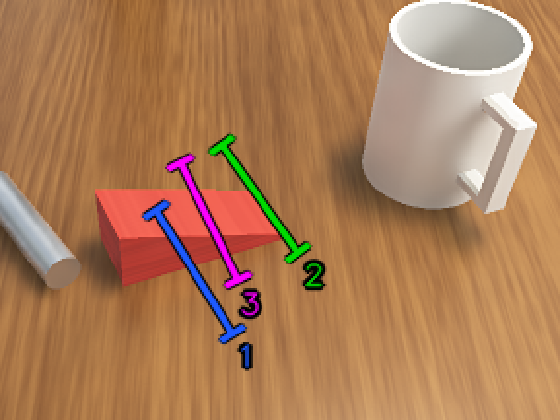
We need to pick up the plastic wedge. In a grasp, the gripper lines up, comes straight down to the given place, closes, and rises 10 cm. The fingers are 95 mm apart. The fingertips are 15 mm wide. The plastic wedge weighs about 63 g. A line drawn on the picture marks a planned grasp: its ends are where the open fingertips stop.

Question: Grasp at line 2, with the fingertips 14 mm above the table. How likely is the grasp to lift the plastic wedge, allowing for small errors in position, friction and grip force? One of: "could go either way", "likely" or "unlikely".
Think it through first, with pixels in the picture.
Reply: Open fingertips: (222, 144) and (297, 252)
Way in: clear.
Between the pads: nothing. They close 6 mm short of it.
Answer: unlikely
